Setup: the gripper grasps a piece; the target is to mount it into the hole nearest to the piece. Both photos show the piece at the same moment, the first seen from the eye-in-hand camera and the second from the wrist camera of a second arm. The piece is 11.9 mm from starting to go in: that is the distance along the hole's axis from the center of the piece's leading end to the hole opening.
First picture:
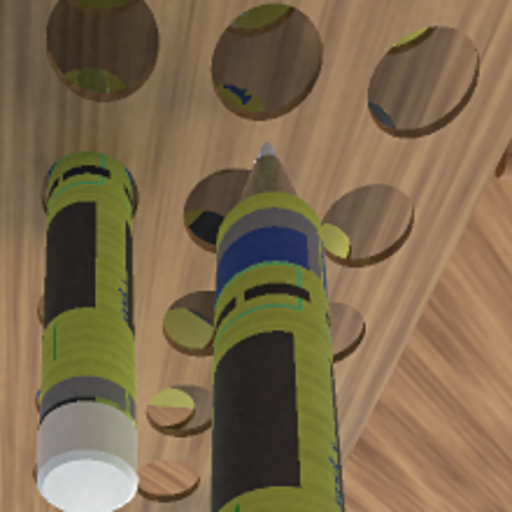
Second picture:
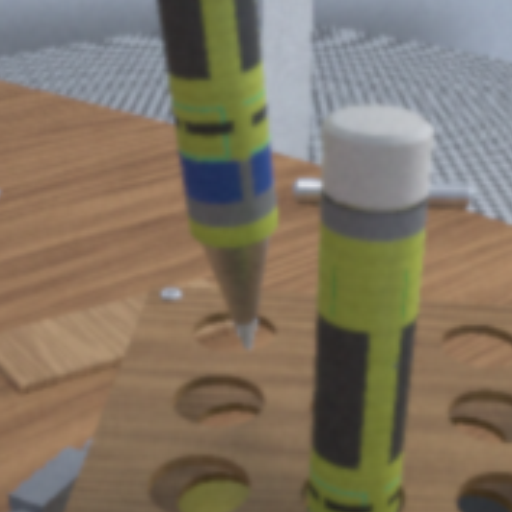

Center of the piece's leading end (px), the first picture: (266, 147)

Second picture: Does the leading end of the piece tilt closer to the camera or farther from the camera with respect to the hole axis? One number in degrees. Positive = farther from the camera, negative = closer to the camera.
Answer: 5

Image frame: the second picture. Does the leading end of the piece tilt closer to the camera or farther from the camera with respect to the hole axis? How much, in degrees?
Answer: Farther, 5°
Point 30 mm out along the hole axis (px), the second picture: (216, 260)
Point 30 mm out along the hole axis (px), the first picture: (283, 187)

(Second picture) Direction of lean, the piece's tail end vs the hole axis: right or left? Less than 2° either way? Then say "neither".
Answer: Left

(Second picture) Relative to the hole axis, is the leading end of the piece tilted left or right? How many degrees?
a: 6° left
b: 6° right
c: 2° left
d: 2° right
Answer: b
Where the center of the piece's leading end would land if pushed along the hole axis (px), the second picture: (248, 400)
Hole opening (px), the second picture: (218, 399)
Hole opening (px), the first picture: (266, 65)

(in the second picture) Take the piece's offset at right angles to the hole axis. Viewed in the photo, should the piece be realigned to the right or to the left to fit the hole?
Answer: Left

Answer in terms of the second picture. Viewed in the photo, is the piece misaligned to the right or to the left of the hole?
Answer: Right
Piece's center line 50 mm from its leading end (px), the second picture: (218, 98)
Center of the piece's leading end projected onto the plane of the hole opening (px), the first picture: (260, 101)
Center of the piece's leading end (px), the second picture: (248, 347)
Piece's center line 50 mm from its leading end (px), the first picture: (272, 350)

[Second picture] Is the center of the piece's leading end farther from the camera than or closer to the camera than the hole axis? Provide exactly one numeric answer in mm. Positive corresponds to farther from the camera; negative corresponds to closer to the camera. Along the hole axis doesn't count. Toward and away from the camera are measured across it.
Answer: -0.2
